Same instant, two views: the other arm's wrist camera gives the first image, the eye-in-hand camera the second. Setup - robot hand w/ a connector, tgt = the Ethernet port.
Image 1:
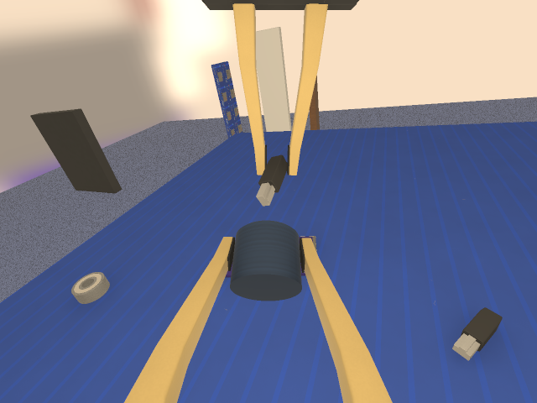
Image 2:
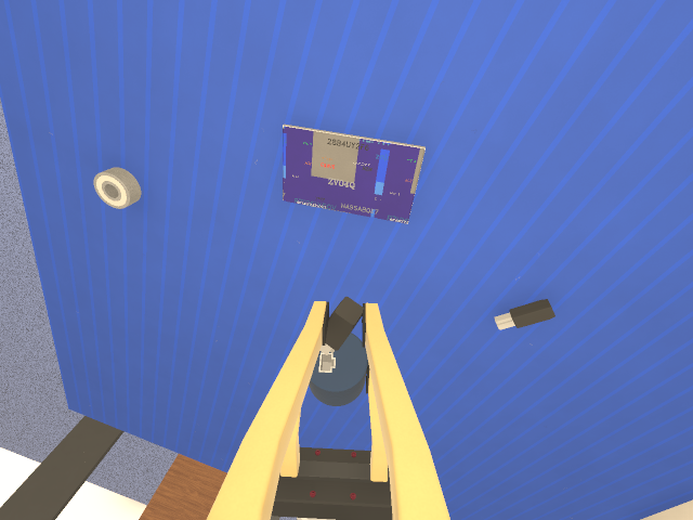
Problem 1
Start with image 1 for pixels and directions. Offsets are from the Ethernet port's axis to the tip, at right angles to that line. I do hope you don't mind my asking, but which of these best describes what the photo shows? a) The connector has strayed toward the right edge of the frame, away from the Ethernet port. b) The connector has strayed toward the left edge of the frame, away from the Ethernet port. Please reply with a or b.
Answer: a
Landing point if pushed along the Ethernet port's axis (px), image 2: [329, 363]
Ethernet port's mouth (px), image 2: [326, 362]
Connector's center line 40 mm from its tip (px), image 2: [345, 317]
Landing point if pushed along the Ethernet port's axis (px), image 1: [261, 234]

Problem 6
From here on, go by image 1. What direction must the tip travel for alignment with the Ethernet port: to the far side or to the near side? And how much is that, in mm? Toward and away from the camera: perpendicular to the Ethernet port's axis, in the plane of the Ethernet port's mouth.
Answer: Far side, 1 mm

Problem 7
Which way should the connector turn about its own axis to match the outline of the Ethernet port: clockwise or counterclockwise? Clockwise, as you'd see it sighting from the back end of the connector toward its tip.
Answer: Counterclockwise
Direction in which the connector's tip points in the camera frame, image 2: [-0.28, 0.57, 0.77]
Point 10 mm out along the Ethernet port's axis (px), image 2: [325, 357]
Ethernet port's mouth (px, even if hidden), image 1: [258, 234]

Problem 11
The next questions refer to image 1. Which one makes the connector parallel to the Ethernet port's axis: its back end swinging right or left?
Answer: Left
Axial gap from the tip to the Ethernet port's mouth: 31 mm
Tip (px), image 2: [327, 345]
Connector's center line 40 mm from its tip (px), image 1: [276, 167]
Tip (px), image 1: [262, 201]

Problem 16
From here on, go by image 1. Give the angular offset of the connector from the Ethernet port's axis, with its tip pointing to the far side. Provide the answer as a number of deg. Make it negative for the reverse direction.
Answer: 1
